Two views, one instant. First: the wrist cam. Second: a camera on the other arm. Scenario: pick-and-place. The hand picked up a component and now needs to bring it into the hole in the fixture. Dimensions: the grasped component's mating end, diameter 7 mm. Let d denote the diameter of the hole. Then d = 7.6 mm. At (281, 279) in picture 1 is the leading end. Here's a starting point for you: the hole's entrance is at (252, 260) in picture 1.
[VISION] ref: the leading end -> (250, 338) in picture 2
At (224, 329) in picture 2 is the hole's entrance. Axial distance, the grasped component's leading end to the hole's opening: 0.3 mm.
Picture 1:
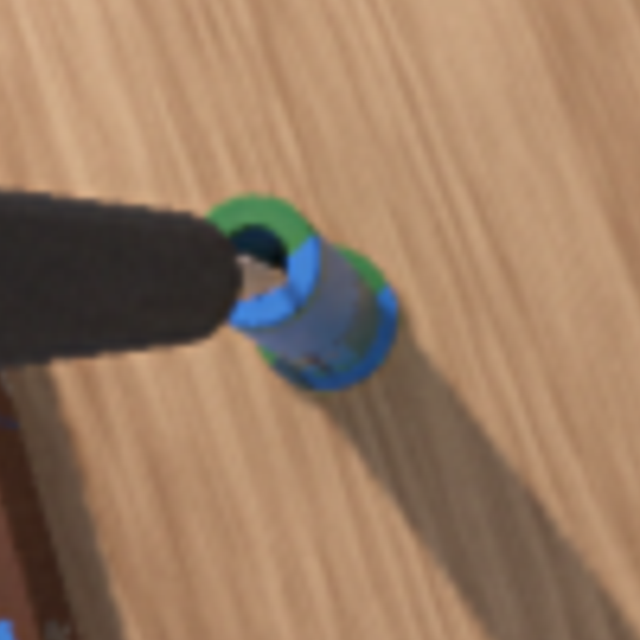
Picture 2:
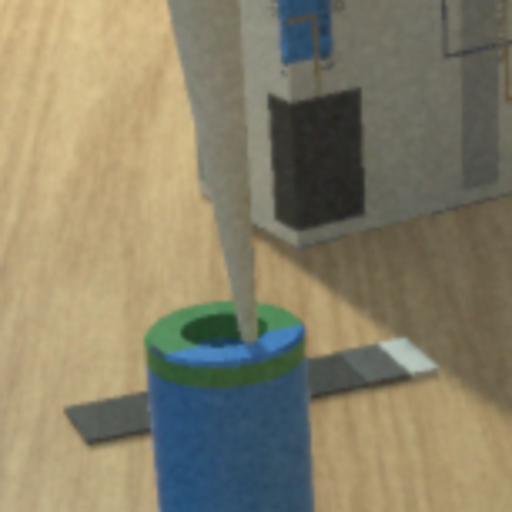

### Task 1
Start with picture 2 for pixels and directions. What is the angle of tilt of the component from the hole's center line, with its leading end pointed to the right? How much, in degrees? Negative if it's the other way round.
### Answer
4
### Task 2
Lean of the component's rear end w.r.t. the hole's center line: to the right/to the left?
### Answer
Left
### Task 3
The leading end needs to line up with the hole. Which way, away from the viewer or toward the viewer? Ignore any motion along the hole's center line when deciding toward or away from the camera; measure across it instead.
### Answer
Away
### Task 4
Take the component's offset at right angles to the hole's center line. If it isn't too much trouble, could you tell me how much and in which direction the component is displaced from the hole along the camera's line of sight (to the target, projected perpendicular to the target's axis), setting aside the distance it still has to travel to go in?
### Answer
3.0 mm toward the camera
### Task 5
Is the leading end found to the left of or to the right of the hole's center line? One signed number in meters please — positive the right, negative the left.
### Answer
0.0022
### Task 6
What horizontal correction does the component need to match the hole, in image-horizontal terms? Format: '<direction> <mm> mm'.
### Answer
left 2.2 mm
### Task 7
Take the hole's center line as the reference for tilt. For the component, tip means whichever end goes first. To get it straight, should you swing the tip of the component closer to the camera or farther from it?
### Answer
closer
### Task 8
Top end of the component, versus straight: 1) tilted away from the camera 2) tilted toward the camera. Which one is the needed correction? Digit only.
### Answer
1
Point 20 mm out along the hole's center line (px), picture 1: (207, 224)
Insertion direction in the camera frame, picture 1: [0.35, 0.01, 0.93]
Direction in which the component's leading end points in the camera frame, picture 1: [0.36, -0.14, 0.92]
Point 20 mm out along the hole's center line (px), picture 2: (209, 106)
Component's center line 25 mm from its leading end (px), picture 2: (212, 68)
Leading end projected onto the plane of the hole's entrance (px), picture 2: (250, 341)
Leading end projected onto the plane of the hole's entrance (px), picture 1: (282, 279)
